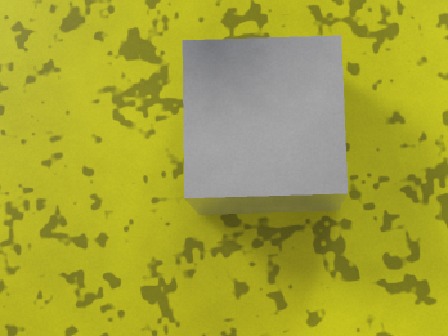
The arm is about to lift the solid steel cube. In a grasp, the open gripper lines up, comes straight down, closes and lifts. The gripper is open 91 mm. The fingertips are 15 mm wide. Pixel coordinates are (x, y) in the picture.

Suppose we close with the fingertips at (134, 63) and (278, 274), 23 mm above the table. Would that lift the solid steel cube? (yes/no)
no
